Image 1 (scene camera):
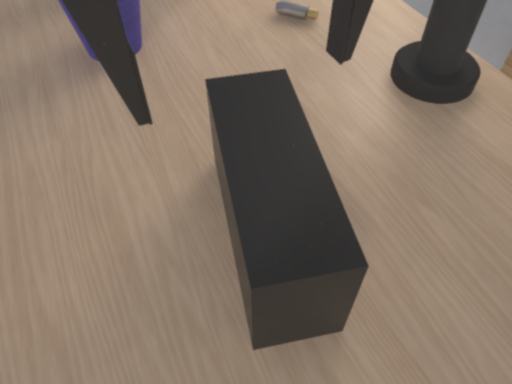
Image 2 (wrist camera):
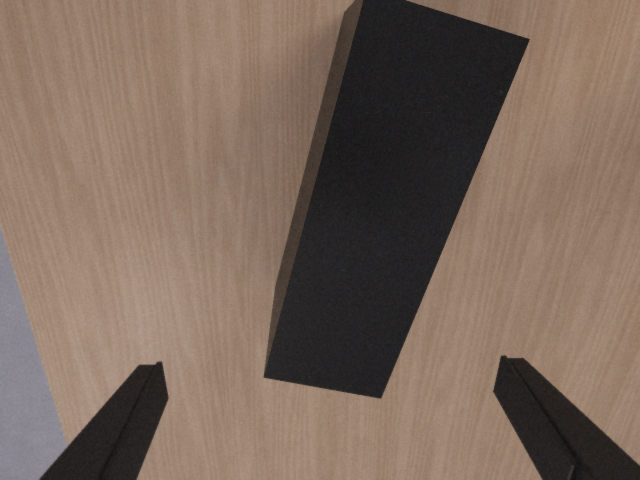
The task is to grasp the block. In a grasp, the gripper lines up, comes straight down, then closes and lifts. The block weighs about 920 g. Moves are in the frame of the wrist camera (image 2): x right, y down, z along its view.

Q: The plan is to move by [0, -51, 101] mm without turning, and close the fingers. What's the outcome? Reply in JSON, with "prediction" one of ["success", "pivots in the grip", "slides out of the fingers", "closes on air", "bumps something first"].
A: {"prediction": "bumps something first"}

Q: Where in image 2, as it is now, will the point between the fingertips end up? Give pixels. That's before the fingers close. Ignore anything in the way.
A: [327, 218]

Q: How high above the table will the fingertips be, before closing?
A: 50 mm

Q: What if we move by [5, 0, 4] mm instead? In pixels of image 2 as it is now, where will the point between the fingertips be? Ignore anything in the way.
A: [350, 372]

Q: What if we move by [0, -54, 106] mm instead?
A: [327, 213]

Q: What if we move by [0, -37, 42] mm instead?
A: [329, 246]

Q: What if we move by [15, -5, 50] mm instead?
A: [365, 324]

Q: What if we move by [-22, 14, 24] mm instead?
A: [267, 393]

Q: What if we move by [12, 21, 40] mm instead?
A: [360, 398]

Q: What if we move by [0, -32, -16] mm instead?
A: [335, 272]

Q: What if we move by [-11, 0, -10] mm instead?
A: [292, 388]
